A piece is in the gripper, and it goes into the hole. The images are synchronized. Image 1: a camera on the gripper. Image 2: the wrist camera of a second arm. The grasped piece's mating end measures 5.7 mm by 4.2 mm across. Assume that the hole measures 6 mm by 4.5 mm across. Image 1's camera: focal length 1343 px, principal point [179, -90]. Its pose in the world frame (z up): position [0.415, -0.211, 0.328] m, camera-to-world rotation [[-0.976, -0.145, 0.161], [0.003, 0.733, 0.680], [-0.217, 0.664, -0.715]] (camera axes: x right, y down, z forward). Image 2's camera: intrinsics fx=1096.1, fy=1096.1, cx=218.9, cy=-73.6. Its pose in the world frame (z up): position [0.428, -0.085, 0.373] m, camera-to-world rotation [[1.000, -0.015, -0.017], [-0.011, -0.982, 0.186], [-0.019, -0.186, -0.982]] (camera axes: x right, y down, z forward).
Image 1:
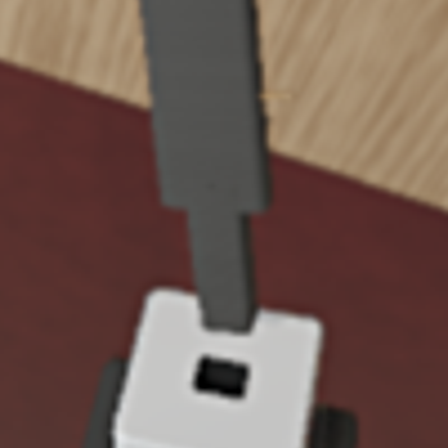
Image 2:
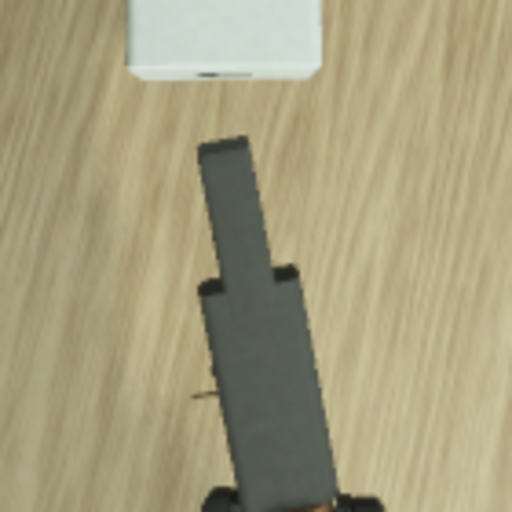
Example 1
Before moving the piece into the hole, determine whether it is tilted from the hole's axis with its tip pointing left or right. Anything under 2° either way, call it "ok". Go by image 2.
Left
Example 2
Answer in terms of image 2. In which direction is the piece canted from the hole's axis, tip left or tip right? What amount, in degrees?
10° left
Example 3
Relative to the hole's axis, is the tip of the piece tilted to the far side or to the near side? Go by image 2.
Near side
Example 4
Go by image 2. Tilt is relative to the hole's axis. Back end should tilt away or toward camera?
toward
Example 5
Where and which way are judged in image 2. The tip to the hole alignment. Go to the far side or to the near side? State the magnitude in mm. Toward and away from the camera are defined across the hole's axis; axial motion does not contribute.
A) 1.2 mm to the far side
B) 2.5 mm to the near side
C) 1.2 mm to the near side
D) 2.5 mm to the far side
B
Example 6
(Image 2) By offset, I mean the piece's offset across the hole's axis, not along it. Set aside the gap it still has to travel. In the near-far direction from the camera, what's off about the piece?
It's too far from the camera.
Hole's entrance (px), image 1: [221, 377]
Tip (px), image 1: [230, 321]
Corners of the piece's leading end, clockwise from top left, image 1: [208, 305], [261, 310], [252, 337], [198, 332]
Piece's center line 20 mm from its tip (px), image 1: [213, 156]
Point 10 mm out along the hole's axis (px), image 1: [222, 329]
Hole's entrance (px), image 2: [224, 74]
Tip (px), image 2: [222, 145]
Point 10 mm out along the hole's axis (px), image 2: [225, 172]
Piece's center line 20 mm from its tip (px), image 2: [256, 321]
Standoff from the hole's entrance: 7.2 mm
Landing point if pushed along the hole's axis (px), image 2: [221, 75]
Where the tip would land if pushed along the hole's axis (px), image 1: [228, 356]
